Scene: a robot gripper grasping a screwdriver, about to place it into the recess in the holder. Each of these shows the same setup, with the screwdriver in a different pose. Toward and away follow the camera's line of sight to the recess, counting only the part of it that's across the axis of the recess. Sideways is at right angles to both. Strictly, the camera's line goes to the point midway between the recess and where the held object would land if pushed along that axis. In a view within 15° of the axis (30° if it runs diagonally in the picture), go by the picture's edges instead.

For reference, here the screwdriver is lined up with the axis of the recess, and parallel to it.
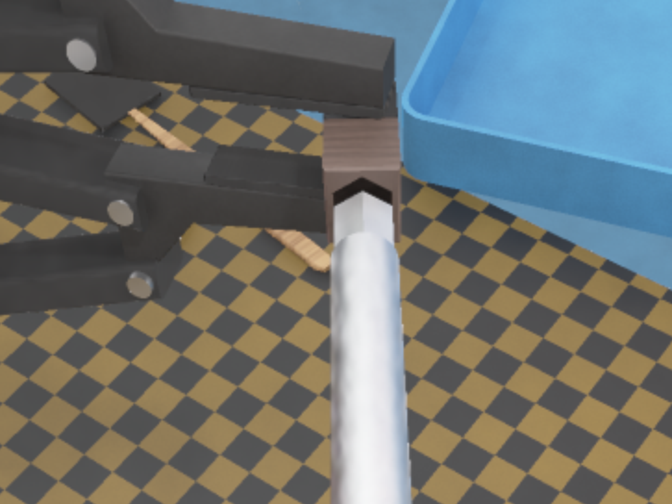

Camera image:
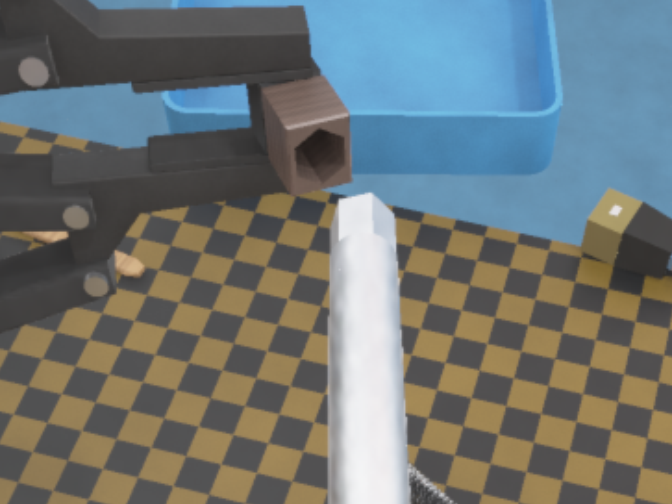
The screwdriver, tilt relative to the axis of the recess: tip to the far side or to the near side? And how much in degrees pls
far side, 9°
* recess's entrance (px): (320, 156)

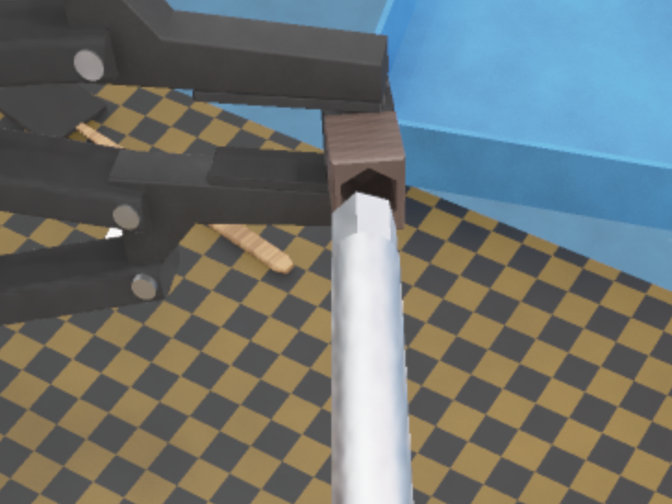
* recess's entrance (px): (369, 197)

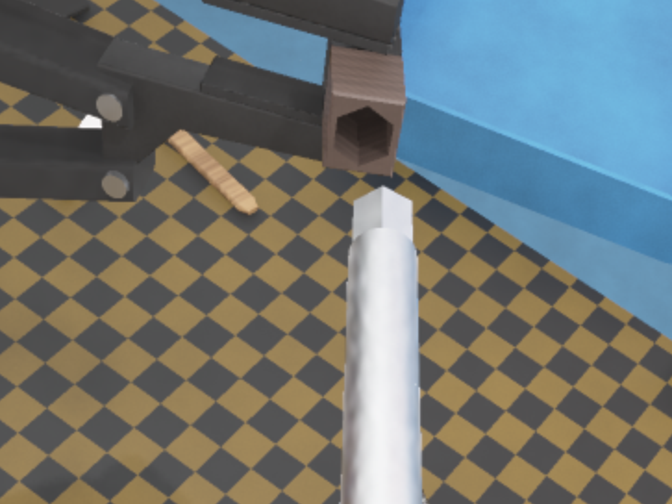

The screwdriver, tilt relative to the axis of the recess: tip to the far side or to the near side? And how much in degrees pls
far side, 1°
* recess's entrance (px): (363, 136)

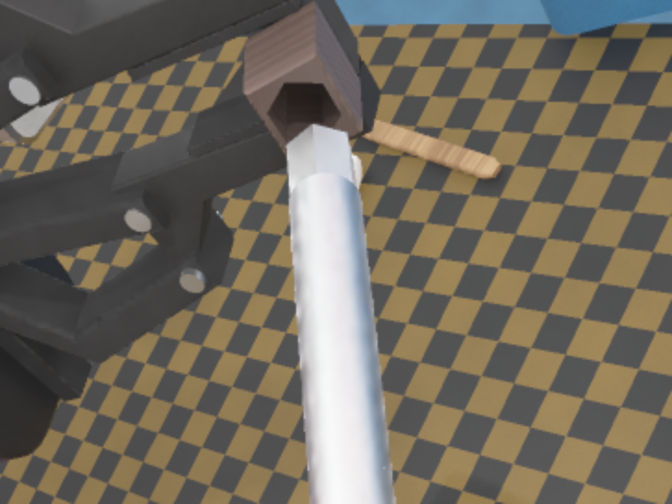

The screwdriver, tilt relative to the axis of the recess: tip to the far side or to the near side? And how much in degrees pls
near side, 5°
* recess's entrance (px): (304, 114)

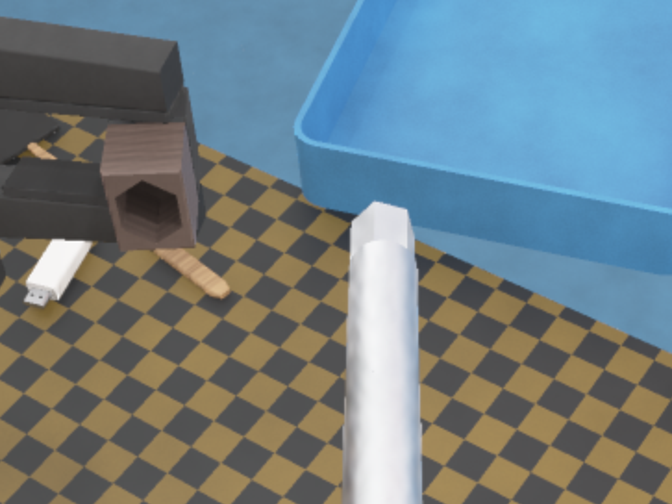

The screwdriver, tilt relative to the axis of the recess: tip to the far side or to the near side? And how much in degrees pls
near side, 1°
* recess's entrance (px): (149, 212)

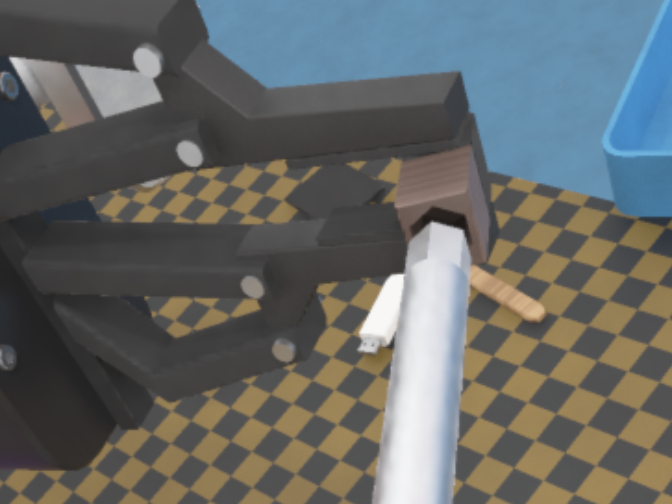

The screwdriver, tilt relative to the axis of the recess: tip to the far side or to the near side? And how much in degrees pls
0°
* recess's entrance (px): (441, 235)

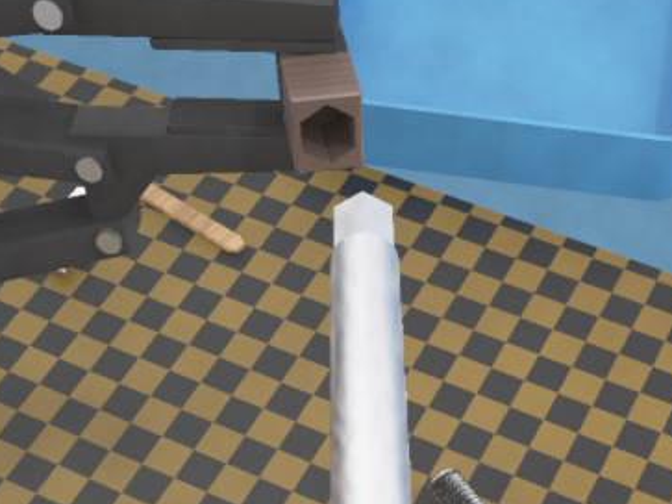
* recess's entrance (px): (328, 135)
